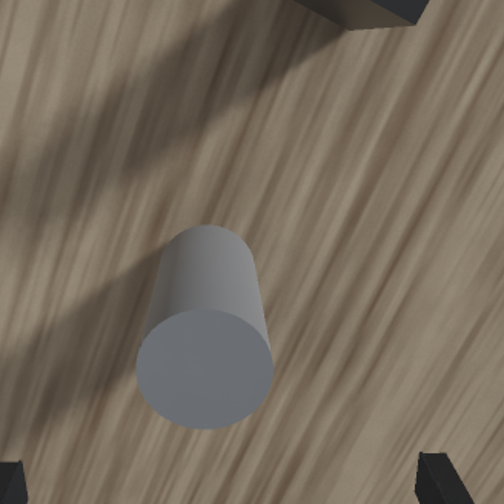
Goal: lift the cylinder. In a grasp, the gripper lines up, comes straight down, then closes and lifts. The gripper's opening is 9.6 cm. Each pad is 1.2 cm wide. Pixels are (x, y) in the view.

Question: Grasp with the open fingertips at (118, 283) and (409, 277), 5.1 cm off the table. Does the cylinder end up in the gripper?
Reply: No
